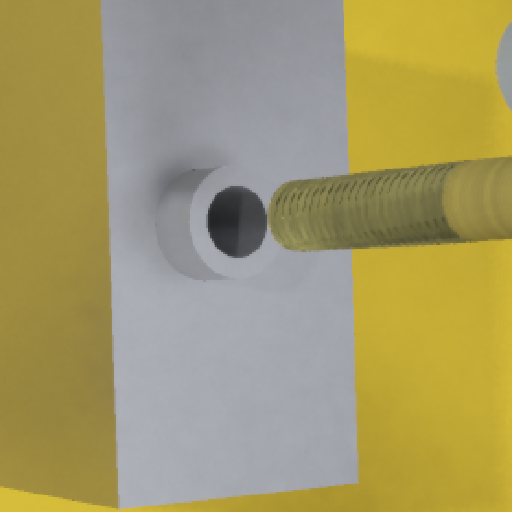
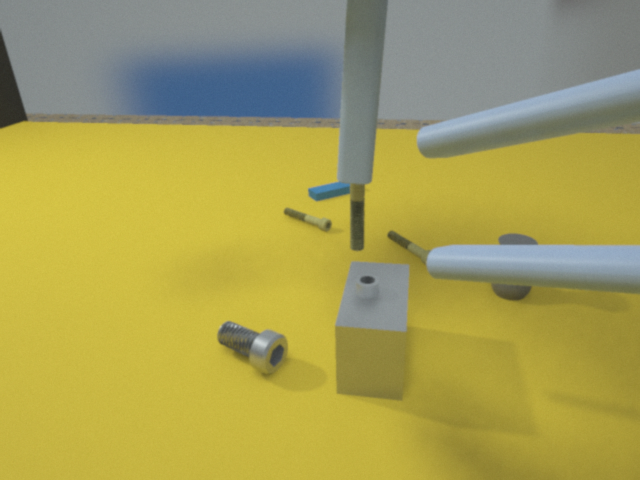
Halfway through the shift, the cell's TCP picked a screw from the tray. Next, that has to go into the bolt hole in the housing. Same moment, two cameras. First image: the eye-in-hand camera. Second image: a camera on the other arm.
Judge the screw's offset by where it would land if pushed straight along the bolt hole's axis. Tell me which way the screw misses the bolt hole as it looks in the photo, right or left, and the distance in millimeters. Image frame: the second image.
Left, 5.9 millimeters
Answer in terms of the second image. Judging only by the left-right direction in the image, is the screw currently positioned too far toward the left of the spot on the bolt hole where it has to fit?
Yes
